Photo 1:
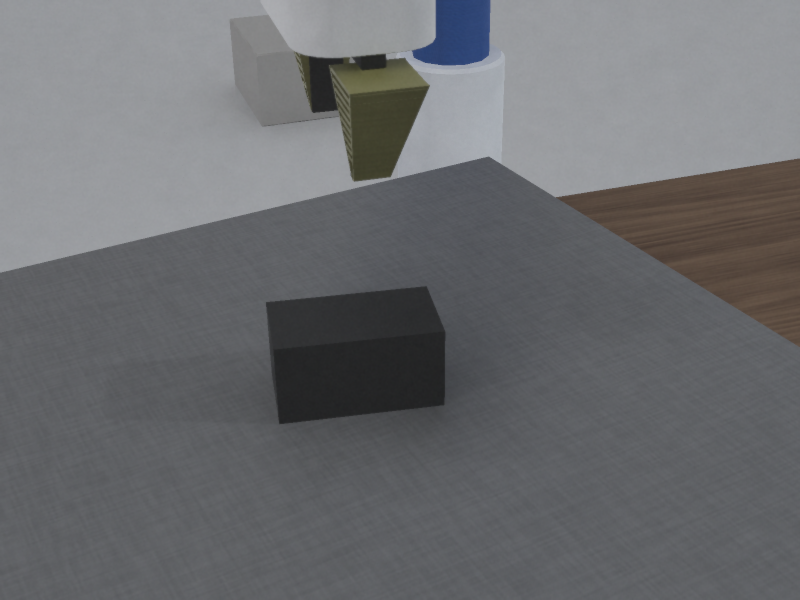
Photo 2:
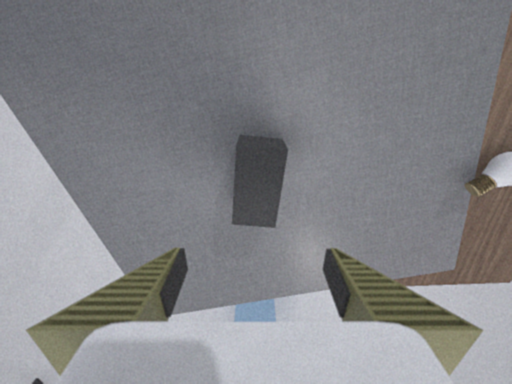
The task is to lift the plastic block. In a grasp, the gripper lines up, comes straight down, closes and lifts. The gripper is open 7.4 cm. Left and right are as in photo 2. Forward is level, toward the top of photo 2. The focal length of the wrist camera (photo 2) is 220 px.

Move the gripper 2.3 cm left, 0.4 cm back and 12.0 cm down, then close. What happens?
A finger hits the plastic block on the way in.

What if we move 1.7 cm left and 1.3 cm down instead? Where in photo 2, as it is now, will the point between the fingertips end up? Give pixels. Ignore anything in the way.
(227, 242)

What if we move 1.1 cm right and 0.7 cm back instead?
(275, 268)

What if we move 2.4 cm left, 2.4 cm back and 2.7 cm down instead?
(221, 256)

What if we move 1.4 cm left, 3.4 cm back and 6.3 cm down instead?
(239, 237)

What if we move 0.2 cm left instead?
(251, 258)

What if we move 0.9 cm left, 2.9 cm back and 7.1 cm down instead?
(245, 226)

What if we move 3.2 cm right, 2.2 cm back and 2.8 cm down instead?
(301, 253)

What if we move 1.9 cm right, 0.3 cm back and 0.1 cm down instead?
(290, 261)
